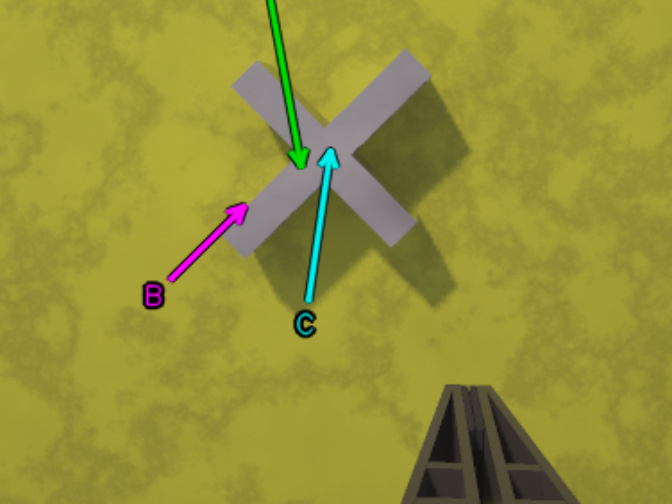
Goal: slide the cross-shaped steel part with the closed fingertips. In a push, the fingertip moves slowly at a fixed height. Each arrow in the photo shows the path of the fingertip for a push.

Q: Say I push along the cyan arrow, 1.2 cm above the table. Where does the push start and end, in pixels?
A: From (308, 300) to (330, 151)

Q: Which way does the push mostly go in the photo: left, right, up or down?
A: up

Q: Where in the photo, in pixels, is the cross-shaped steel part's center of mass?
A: (329, 152)

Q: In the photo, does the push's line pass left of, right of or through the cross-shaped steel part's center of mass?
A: Through it

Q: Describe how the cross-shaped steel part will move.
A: It slides along with almost no turn.
